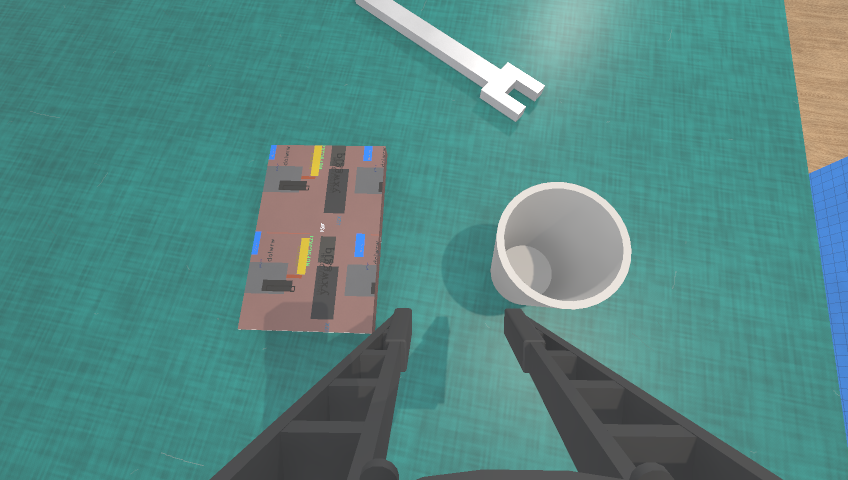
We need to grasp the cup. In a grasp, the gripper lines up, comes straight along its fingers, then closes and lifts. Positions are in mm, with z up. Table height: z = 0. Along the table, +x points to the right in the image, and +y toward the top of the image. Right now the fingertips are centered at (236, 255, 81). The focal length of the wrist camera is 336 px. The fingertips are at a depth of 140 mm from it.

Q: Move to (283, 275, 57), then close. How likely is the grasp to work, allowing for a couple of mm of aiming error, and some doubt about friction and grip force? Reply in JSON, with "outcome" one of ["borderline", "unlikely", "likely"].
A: {"outcome": "unlikely"}

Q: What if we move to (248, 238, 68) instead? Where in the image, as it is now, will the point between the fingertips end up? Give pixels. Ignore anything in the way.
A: (484, 362)

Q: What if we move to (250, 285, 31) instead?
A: (473, 272)
